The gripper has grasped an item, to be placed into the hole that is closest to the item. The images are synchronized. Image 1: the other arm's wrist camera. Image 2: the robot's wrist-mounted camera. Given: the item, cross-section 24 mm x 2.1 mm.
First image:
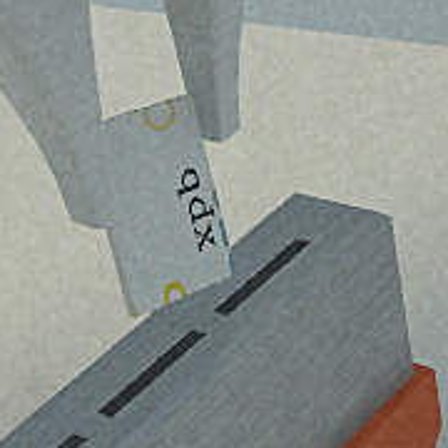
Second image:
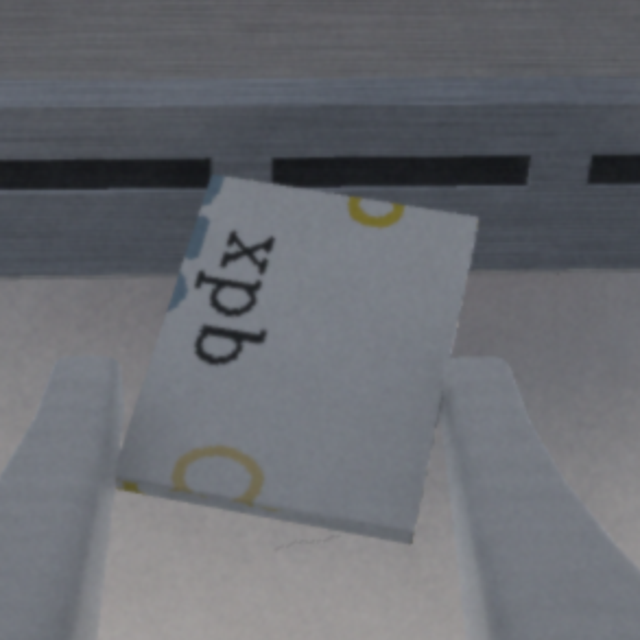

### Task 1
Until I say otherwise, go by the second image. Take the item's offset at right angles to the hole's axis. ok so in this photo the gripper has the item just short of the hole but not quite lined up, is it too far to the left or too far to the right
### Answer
too far to the left

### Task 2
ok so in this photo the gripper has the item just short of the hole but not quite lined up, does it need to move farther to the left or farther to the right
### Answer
farther to the right

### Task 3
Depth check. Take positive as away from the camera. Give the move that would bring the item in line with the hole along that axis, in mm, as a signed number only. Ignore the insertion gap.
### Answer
+6.3

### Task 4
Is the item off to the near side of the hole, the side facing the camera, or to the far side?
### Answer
near

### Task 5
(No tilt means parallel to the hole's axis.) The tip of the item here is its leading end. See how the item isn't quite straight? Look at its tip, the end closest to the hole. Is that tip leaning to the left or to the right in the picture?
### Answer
Right

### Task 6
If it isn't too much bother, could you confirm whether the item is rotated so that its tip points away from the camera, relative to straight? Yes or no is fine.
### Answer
No

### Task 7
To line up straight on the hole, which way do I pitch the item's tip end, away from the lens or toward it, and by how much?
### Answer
Away from the lens, 15.2°

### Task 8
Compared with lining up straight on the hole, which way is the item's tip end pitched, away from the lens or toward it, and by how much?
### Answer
Toward the lens, 15.2°
